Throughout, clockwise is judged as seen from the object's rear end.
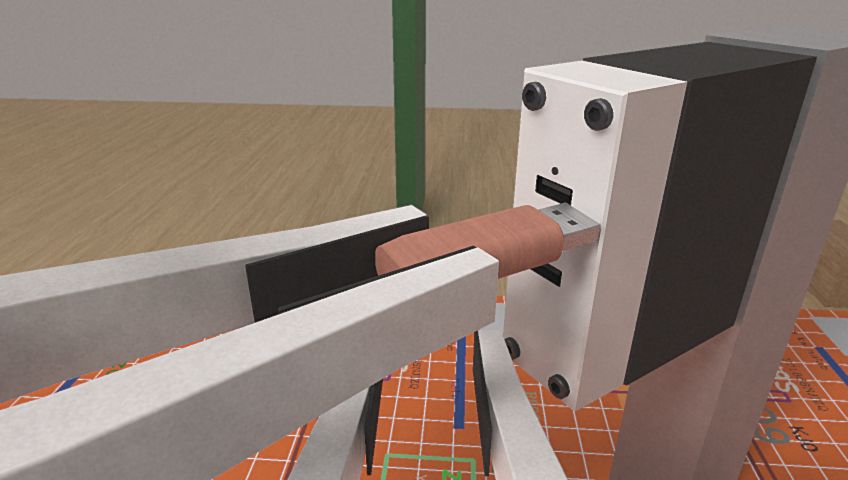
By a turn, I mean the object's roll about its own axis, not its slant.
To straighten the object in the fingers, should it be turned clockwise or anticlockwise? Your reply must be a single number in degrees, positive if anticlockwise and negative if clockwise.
+5
